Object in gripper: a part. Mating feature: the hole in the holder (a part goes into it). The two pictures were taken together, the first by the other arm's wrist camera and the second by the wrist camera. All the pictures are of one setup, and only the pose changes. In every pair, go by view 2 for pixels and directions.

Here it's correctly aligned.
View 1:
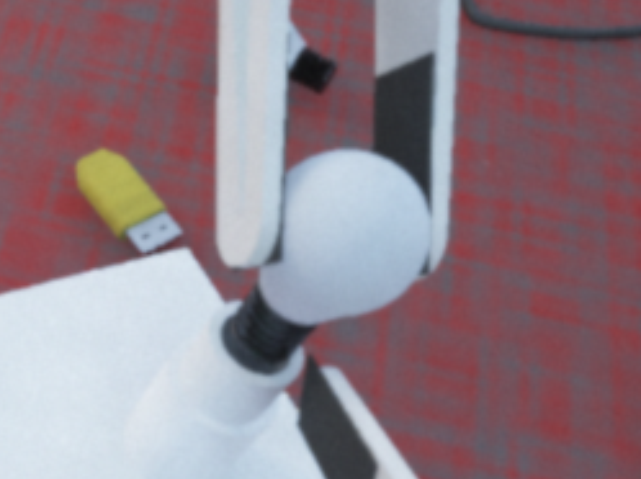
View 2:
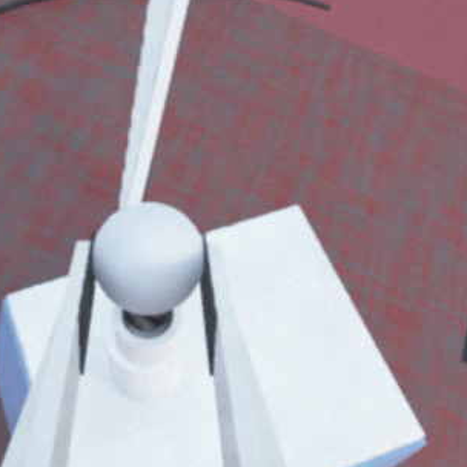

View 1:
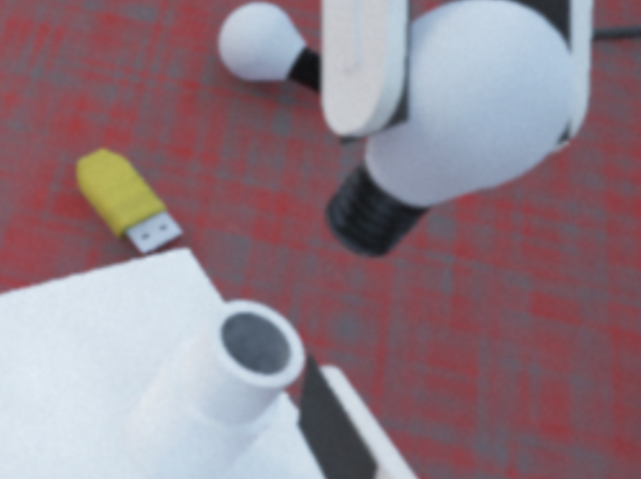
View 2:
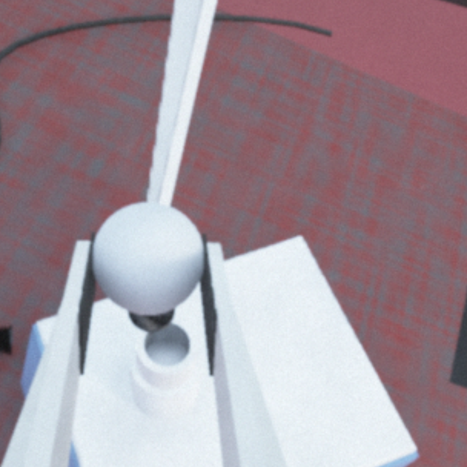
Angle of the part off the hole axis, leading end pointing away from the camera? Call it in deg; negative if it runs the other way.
0

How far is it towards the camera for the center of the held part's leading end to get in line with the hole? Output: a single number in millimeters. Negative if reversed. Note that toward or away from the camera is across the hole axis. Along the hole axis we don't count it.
-2.6

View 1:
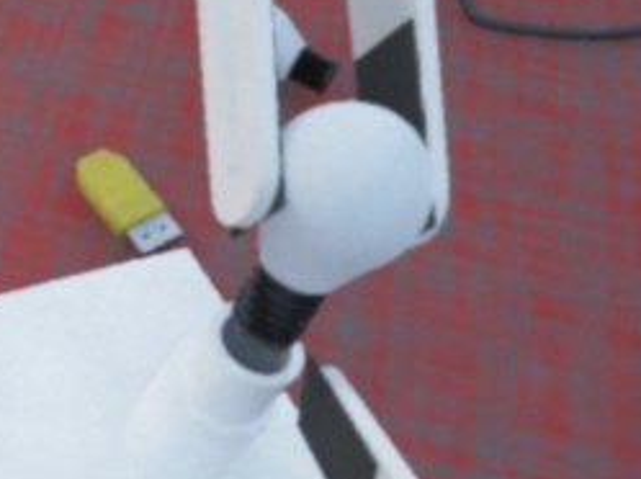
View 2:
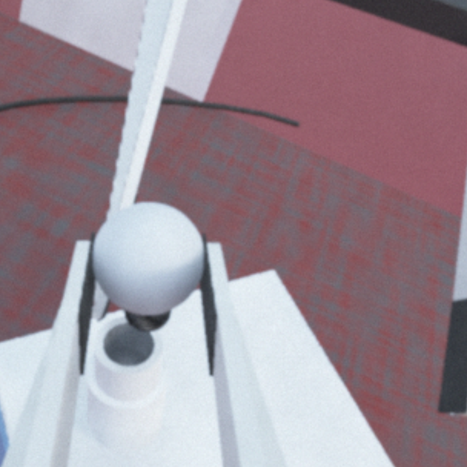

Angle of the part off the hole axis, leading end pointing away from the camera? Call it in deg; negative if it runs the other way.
+12

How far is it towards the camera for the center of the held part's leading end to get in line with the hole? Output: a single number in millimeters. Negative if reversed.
+3.5

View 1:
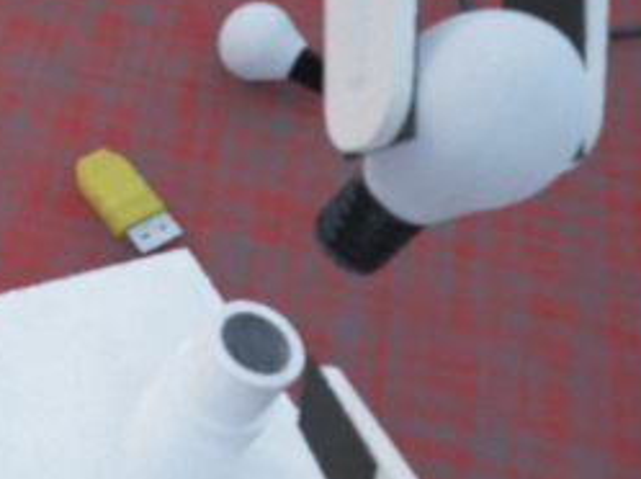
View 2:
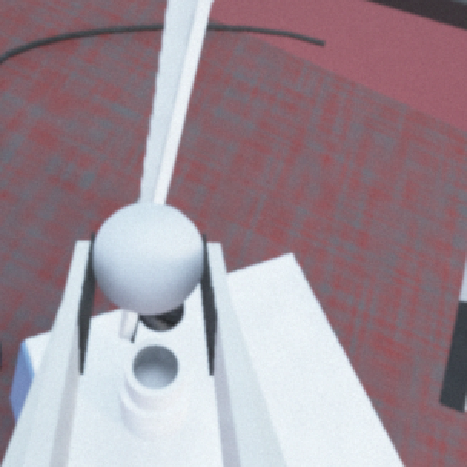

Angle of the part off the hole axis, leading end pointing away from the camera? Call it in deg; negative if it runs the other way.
0

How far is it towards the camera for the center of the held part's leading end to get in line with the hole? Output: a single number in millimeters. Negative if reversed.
+3.1

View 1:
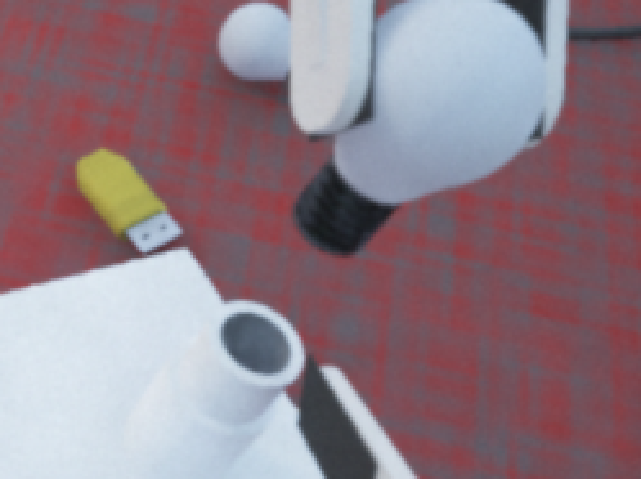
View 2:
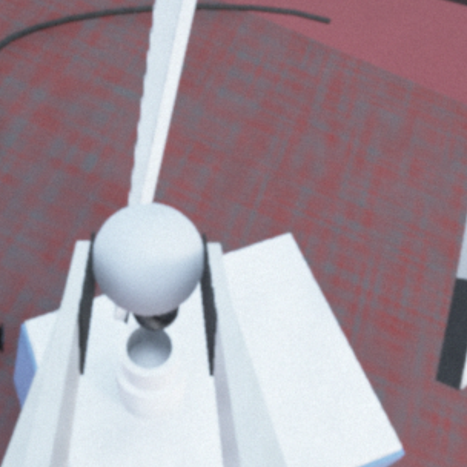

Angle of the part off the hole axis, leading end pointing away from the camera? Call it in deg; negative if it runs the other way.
0

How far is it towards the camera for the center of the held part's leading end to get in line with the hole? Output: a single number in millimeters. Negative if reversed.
-1.2

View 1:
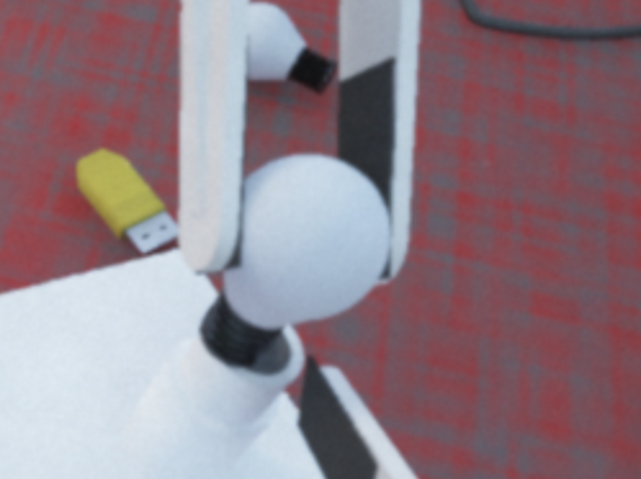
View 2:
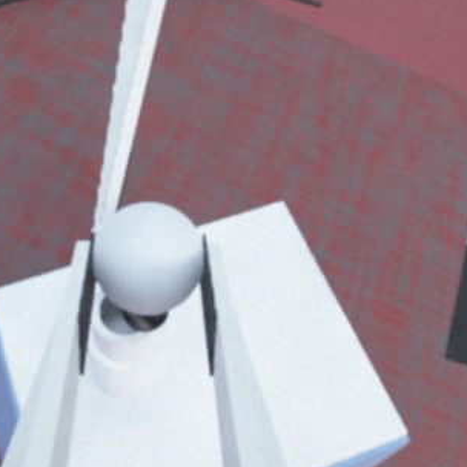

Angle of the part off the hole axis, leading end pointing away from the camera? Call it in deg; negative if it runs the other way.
0

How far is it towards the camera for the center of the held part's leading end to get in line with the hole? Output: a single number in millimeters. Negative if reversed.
-0.3
